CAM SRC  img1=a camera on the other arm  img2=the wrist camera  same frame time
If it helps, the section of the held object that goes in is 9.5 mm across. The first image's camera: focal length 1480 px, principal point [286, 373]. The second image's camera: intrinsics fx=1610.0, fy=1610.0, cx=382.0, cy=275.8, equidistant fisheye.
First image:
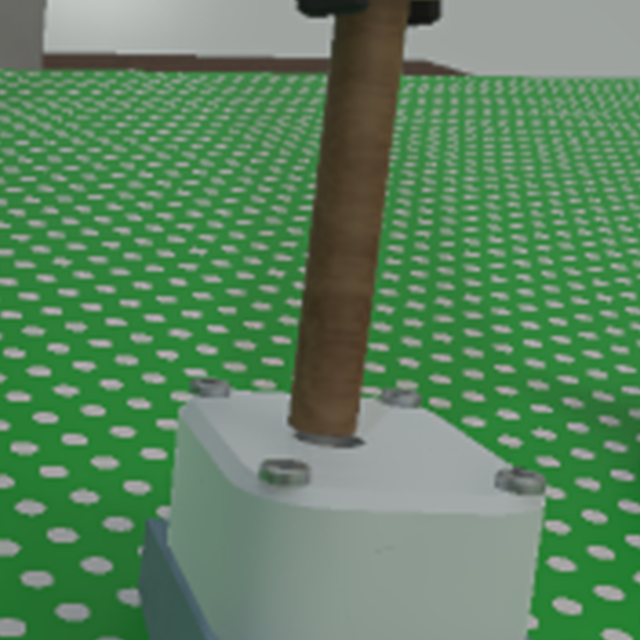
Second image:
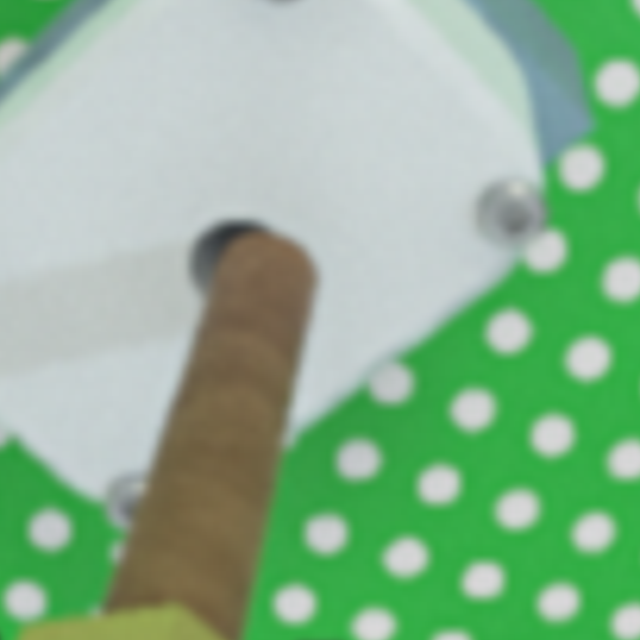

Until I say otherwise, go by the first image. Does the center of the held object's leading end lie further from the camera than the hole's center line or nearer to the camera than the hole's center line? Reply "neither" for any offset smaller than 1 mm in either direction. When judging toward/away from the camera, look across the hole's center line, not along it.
nearer
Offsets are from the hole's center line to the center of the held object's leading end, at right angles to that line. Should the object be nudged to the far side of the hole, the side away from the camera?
Yes
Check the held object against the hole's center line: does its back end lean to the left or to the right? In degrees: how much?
0°
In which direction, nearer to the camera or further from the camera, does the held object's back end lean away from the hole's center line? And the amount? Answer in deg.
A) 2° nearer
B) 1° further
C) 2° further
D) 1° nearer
C
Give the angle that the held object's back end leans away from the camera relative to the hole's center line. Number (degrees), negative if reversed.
2
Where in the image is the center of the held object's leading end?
[321, 430]
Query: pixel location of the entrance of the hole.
[329, 438]
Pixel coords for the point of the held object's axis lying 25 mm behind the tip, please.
[343, 246]
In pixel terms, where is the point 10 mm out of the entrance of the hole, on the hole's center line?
[337, 367]
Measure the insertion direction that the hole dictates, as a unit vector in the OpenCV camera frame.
[-0.10, 0.98, 0.18]
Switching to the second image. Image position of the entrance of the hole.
[241, 267]
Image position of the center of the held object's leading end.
[268, 276]
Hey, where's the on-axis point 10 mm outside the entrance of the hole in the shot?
[229, 318]
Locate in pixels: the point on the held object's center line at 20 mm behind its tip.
[236, 389]
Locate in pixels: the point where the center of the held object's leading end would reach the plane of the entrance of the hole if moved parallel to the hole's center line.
[269, 268]
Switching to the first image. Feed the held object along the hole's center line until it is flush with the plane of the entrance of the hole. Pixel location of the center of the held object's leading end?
[320, 441]
